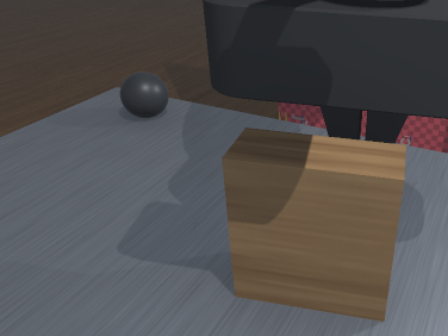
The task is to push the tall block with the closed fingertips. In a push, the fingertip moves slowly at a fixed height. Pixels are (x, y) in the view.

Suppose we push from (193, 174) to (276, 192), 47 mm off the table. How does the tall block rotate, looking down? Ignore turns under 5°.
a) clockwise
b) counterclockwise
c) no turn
c
